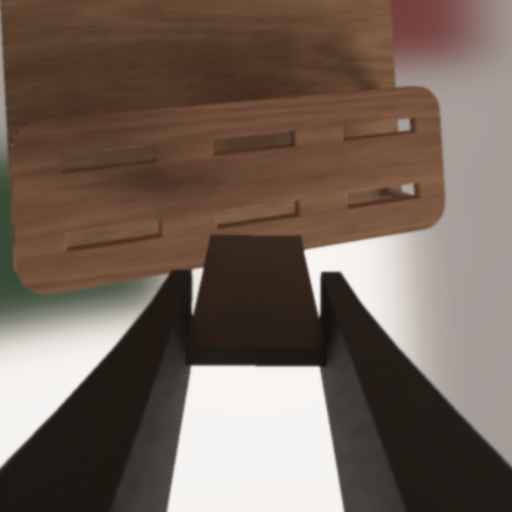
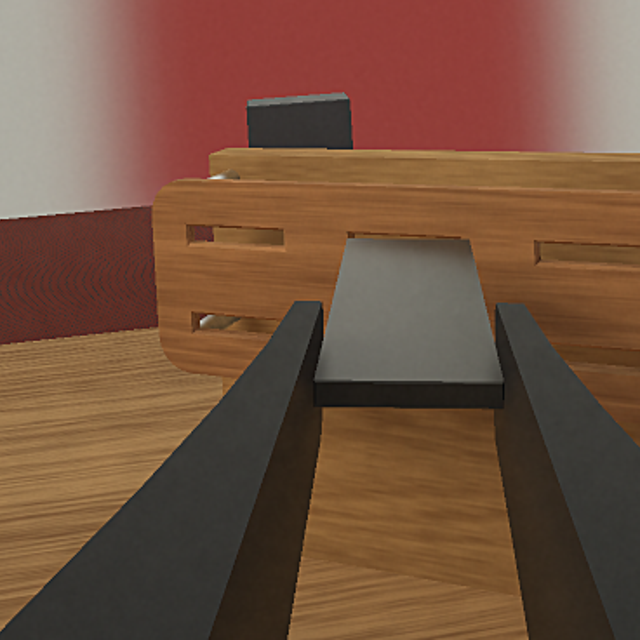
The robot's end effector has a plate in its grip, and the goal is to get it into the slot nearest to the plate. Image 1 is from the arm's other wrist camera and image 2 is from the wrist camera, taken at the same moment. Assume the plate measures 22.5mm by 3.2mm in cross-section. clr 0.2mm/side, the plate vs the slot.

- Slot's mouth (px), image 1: (258, 213)
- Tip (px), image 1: (255, 241)
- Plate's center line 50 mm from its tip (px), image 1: (255, 326)
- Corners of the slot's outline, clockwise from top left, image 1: (217, 212), (297, 201), (298, 214), (218, 226)
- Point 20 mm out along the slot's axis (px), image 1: (288, 231)
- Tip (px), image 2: (408, 247)
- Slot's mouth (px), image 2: (403, 246)
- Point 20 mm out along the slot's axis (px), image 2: (364, 279)
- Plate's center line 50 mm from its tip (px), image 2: (408, 355)
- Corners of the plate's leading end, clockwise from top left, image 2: (347, 238), (469, 239), (469, 256), (347, 255)
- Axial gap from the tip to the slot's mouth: 11.9 mm
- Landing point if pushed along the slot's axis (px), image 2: (429, 229)
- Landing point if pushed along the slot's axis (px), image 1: (240, 230)
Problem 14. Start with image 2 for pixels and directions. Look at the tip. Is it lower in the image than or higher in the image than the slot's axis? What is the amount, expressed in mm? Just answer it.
Higher, 3.9 mm
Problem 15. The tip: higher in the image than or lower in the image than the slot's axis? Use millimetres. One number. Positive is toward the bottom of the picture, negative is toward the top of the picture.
-3.9
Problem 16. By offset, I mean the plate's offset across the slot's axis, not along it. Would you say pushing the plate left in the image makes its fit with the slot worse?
No
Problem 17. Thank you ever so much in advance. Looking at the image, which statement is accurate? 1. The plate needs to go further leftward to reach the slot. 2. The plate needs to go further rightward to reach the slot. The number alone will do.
1
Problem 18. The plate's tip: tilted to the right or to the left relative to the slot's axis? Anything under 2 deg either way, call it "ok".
Left
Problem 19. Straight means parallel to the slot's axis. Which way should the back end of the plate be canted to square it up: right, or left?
It should be canted left.
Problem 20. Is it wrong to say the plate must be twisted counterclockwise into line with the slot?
No
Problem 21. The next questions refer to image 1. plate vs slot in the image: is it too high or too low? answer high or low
low
